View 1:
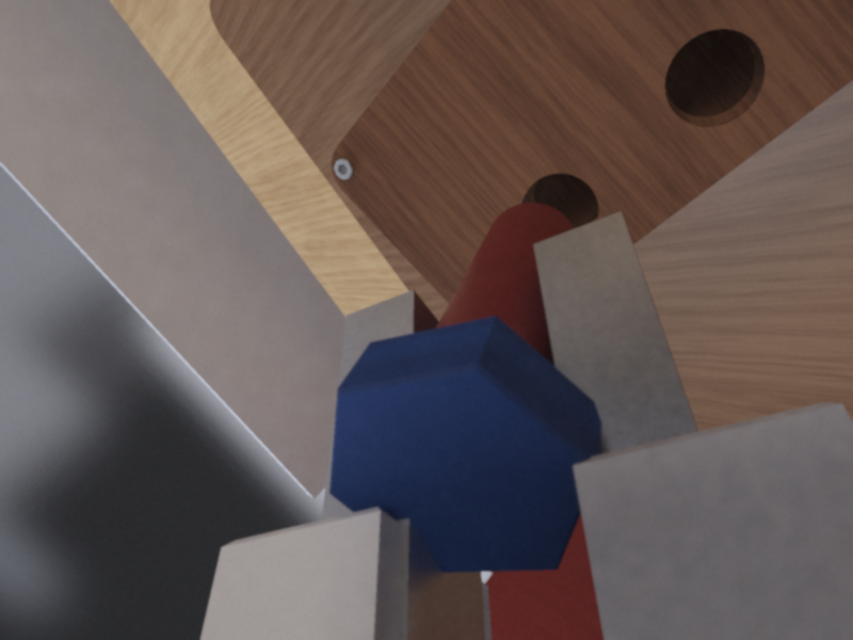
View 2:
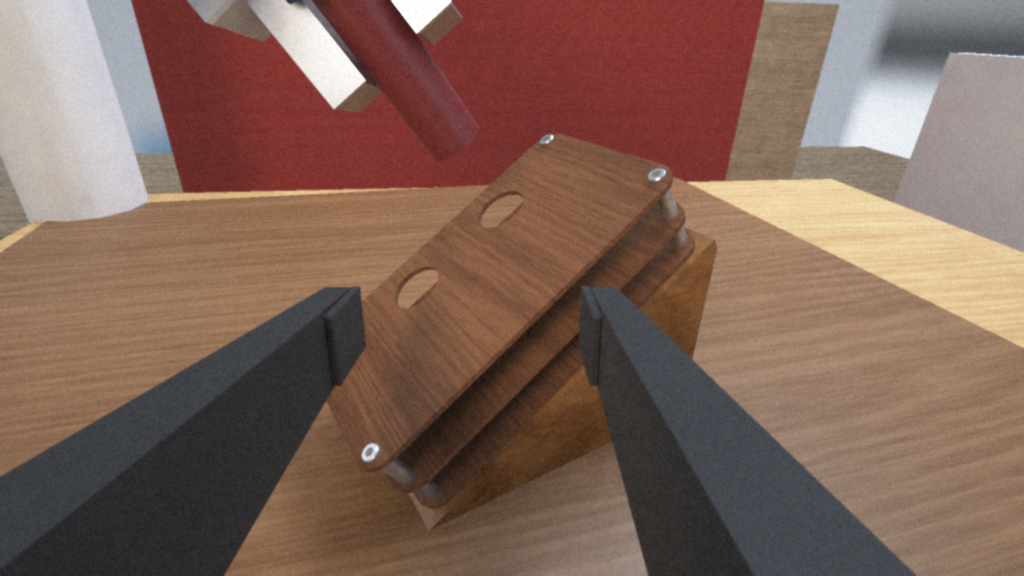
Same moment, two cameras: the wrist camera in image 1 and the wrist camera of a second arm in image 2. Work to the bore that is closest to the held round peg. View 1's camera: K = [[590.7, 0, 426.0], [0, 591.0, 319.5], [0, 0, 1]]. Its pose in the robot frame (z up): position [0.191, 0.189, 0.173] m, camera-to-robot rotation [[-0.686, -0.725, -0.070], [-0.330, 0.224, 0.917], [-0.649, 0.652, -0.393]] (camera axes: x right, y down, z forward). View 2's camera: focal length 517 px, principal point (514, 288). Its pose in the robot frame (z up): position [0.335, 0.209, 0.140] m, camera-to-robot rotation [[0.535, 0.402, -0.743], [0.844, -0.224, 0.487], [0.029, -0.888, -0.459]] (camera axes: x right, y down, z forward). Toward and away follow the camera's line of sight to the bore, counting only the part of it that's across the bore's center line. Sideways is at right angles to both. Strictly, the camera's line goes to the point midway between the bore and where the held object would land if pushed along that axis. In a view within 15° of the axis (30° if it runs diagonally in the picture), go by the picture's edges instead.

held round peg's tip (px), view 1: (531, 247)
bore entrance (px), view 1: (559, 212)
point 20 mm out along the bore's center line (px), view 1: (544, 236)
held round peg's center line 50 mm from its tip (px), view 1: (481, 392)
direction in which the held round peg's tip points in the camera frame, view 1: [0.28, -0.47, 0.84]
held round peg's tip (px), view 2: (455, 142)
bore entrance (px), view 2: (500, 208)
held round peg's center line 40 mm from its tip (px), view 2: (374, 29)
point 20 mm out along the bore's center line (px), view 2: (473, 167)
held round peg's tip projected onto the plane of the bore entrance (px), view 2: (500, 210)
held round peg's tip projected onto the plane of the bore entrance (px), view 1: (557, 207)

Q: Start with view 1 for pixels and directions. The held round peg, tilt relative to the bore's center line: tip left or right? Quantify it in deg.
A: left, 4 deg

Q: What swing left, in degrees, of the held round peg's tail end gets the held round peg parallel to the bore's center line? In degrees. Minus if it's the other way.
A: 4

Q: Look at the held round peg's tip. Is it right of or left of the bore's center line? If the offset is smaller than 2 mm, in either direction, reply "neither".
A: neither

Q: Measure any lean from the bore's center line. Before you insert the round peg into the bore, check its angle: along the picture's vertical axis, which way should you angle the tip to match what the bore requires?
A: Down

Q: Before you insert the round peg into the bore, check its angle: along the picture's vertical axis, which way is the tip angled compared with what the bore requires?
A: Up

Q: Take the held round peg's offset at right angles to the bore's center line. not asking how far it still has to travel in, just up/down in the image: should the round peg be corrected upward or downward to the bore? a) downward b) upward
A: a

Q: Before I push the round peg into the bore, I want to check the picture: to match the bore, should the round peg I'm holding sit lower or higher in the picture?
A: lower
